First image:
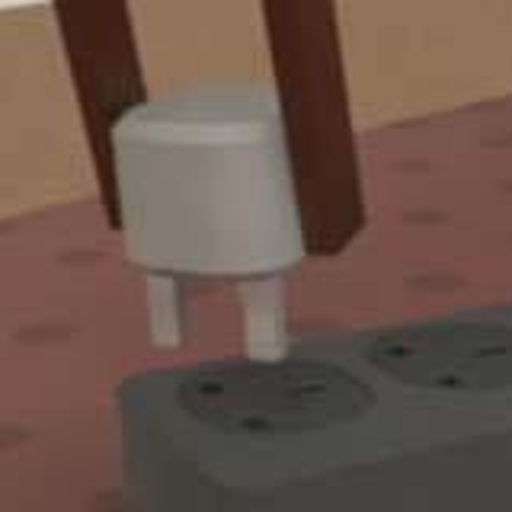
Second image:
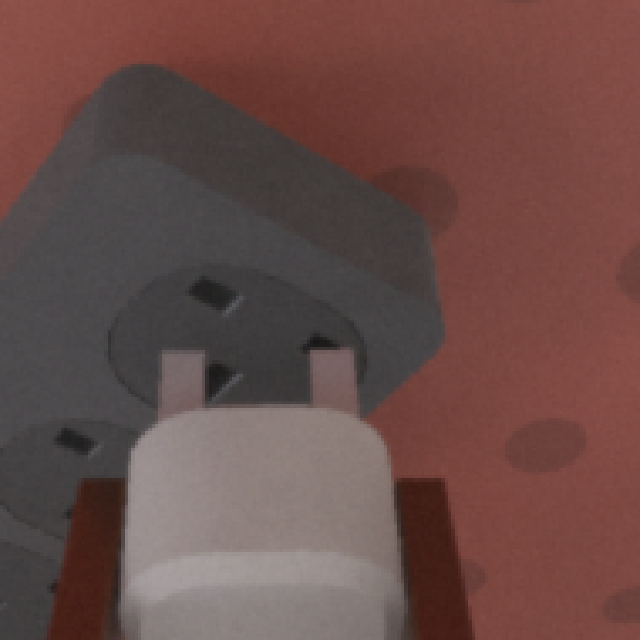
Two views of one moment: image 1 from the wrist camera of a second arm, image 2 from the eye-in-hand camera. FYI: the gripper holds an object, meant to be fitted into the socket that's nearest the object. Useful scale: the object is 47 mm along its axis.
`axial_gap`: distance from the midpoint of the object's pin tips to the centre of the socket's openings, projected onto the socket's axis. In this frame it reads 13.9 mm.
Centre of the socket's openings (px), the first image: (274, 395)
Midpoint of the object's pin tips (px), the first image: (243, 335)
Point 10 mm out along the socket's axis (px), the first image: (272, 349)
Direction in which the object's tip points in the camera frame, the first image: [0.05, 0.91, 0.40]
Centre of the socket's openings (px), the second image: (237, 358)
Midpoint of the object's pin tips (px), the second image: (258, 401)
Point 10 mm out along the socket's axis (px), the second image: (235, 402)
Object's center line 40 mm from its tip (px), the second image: (262, 615)
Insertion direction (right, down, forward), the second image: [0.00, -0.58, 0.81]
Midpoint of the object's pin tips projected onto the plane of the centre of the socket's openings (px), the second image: (259, 338)
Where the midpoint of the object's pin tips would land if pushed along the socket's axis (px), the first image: (247, 400)
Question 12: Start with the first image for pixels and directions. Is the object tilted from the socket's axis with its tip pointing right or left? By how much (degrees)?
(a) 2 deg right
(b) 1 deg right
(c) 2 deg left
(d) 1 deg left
a
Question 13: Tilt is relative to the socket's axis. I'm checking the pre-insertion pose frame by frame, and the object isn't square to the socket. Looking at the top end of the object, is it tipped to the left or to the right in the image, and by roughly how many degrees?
To the left, about 2°
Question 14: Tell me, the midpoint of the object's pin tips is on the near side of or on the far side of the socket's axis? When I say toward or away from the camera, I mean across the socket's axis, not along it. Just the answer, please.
Near side
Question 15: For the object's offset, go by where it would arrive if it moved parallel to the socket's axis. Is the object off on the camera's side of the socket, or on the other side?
the camera's side
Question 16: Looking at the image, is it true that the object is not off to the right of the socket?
Yes
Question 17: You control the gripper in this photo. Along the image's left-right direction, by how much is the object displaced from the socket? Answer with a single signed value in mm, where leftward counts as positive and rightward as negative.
+5.5 mm
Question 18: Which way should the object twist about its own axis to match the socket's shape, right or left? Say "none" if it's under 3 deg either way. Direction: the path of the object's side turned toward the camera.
Left
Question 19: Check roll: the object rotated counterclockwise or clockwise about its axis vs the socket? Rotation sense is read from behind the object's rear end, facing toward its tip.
Counterclockwise
